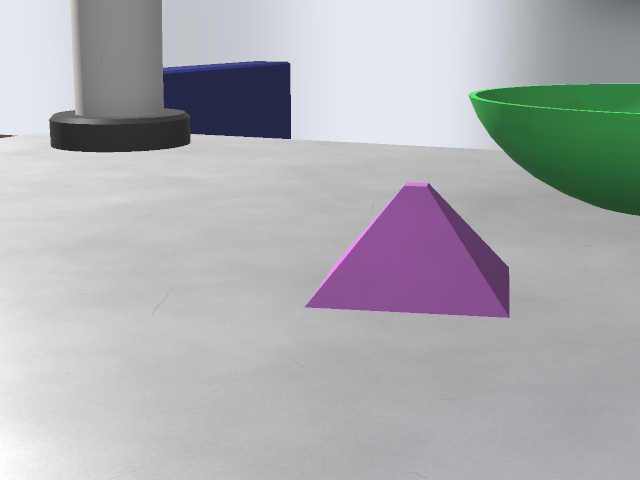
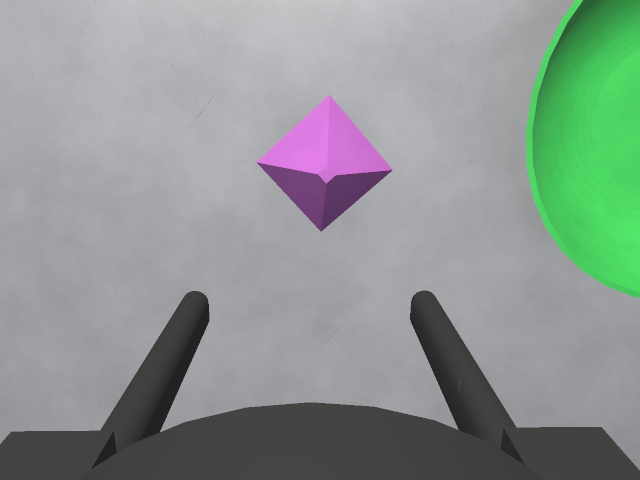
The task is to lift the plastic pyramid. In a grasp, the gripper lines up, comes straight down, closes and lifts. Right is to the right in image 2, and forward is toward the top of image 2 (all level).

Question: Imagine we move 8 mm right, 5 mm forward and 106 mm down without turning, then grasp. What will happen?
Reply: It slips out of the fingers as they lift.

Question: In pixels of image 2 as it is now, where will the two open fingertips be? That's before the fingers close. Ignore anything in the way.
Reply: [261, 220] and [387, 220]

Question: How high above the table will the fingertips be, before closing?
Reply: 7 mm
